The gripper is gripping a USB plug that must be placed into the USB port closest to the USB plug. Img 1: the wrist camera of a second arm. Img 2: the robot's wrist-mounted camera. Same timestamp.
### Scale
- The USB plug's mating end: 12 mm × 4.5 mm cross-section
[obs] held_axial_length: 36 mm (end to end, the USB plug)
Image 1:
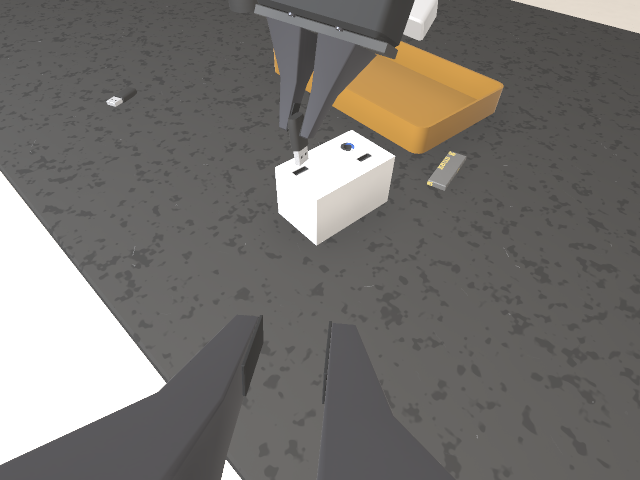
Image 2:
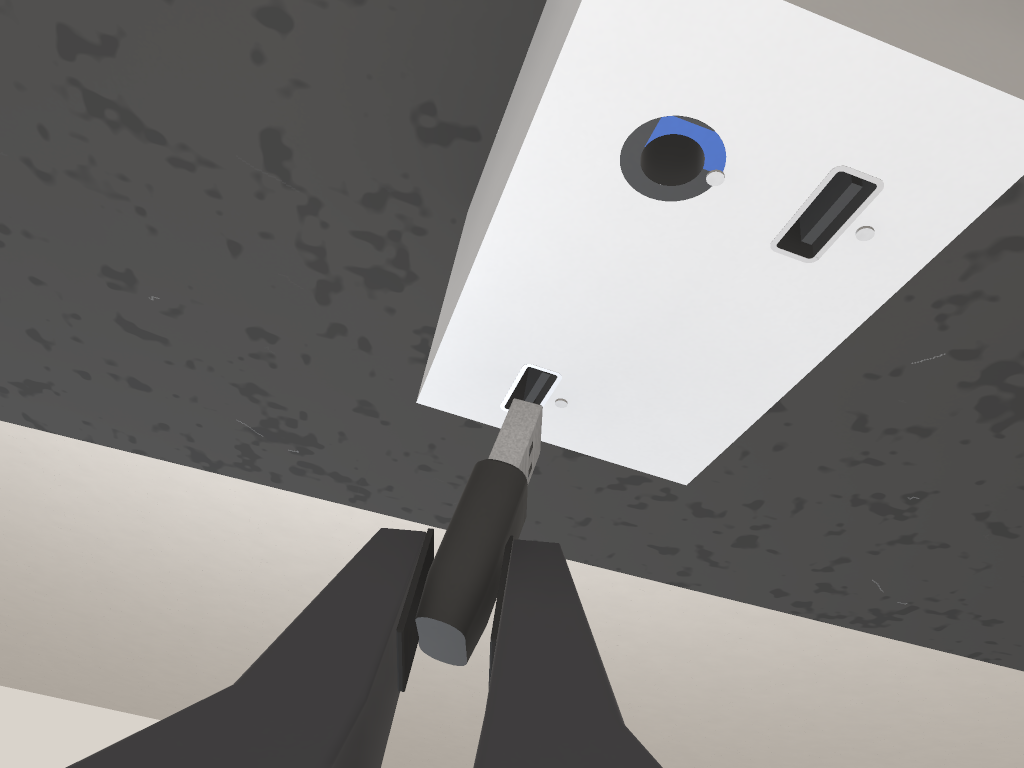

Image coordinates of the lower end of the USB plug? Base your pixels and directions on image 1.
(302, 161)

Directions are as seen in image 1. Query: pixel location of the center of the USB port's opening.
(300, 170)

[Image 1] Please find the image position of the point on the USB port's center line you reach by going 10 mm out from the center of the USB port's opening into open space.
(300, 159)

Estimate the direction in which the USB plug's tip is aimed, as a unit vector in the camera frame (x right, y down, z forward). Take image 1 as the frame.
[0.11, 0.77, 0.63]

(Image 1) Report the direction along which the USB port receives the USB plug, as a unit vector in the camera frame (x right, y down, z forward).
[0.00, 0.68, 0.74]

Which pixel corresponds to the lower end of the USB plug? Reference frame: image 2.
(527, 425)

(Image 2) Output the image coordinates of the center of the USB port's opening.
(530, 392)

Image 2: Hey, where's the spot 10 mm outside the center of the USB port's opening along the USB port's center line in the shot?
(521, 445)

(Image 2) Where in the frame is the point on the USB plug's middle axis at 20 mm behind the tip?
(483, 537)

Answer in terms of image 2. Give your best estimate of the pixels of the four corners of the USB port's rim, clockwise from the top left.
(527, 365), (558, 375), (532, 416), (503, 407)

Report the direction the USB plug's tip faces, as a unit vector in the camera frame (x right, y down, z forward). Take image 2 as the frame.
[0.32, -0.73, 0.61]

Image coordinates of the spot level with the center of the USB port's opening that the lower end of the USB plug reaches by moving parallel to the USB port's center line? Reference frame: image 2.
(534, 386)

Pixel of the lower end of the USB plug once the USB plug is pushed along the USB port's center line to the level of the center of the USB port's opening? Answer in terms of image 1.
(302, 169)

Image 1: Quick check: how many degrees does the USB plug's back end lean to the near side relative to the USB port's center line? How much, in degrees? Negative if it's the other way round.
-8.2

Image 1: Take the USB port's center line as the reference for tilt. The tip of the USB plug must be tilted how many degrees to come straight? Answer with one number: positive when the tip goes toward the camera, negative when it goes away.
-8.2°

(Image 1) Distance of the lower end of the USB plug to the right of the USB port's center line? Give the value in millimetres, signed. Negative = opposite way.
+1.4

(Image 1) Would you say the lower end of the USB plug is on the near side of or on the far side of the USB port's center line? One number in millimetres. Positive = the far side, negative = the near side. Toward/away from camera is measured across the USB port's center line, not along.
+1.0

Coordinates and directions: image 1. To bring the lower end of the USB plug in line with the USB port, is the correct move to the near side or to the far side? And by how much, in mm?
1.0 mm to the near side

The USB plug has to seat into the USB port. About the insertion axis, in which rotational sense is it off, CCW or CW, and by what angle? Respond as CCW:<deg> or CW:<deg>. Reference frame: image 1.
CCW:18.2
